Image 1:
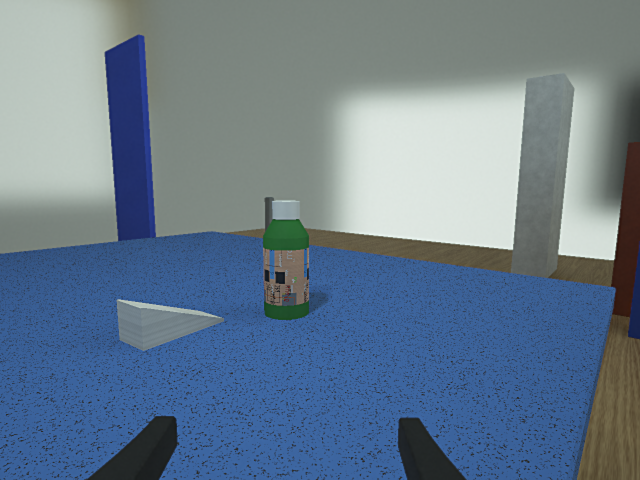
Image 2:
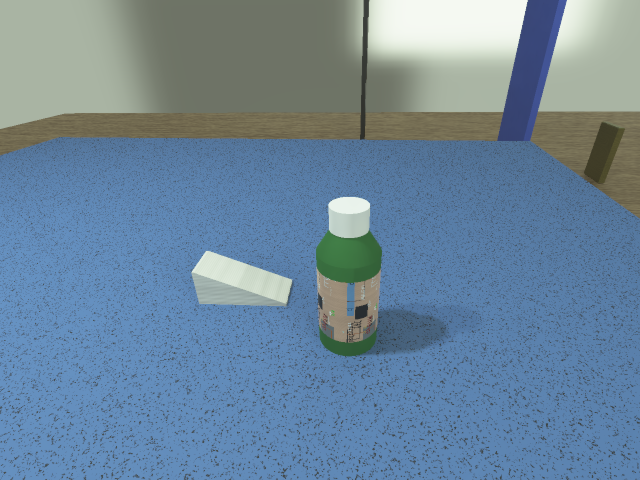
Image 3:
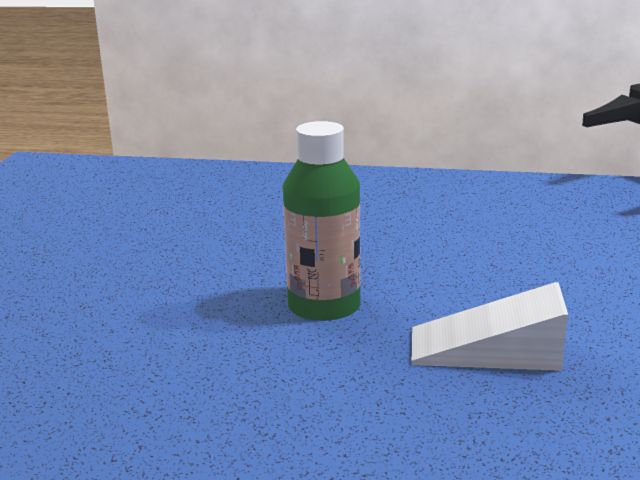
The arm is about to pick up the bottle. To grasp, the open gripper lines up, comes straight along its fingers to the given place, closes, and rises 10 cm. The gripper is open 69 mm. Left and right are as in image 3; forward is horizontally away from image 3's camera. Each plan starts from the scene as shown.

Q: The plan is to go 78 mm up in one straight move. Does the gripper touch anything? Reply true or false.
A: false

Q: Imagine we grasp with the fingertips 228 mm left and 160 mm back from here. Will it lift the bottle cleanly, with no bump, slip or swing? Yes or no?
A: Yes

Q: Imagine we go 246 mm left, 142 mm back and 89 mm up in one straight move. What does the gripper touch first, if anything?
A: Nothing

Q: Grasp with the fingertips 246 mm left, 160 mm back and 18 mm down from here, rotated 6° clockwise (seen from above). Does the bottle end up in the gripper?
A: Yes.

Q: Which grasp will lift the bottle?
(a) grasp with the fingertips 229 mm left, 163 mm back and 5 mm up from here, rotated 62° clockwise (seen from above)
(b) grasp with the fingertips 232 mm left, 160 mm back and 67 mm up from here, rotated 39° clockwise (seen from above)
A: (a)

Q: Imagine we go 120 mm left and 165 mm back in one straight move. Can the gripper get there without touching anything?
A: Yes.

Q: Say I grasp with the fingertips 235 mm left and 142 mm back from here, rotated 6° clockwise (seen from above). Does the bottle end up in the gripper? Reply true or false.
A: false

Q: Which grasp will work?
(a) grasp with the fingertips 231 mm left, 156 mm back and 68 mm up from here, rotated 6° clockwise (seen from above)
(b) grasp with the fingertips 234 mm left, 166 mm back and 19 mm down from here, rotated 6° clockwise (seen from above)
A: (b)

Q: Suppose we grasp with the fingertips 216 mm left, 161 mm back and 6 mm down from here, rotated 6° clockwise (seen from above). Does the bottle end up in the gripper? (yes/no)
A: no

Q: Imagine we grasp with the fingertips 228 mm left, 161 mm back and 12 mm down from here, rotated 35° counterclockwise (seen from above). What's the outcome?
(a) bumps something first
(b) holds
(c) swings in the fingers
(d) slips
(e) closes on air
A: b

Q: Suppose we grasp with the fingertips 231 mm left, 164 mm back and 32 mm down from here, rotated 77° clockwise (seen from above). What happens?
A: A finger hits the wedge on the way in.

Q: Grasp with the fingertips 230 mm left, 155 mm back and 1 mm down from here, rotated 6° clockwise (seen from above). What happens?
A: It's held firmly, and lifts cleanly.
